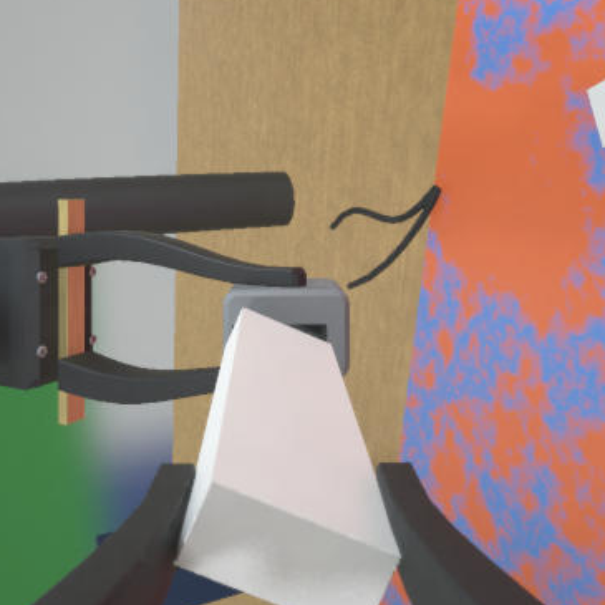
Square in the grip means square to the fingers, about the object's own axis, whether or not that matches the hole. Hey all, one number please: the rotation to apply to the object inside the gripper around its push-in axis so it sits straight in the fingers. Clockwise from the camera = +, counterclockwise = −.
-24°

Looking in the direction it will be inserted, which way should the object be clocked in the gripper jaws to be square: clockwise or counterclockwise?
Counterclockwise

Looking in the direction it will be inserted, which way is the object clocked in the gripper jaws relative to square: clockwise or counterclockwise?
Clockwise

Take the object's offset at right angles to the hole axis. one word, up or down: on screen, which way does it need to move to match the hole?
down

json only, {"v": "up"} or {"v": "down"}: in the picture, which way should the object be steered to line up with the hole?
{"v": "down"}

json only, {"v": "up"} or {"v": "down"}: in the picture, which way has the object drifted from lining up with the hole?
{"v": "up"}

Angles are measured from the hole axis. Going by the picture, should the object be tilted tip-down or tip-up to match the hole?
tip-down

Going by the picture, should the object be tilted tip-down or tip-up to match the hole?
tip-down

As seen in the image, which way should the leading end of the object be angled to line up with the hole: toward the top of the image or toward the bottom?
bottom

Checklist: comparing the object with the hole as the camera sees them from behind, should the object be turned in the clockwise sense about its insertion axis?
No

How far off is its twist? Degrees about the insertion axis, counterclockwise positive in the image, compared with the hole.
-24

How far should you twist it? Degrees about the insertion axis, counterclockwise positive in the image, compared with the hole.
+24
